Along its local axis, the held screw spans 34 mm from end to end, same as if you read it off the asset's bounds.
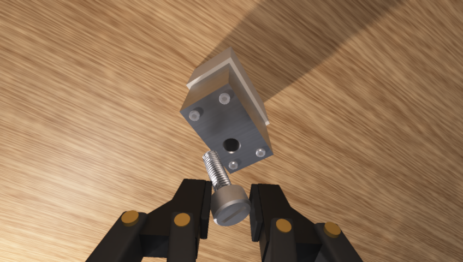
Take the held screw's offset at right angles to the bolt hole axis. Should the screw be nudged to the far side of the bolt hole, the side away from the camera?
Yes

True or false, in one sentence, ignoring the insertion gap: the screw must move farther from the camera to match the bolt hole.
True, it must move farther from the camera.

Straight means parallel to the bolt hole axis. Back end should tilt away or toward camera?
toward

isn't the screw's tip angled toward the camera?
yes

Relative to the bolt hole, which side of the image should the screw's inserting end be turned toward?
Right

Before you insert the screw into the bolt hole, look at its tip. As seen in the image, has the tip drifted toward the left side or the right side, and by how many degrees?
The left side, 20 degrees

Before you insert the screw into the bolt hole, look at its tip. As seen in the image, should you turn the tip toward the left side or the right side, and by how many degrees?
The right side, 20 degrees

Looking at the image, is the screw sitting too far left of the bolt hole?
Yes

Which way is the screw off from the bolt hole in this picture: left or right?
left

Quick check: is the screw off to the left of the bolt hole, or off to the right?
It's off to the left.
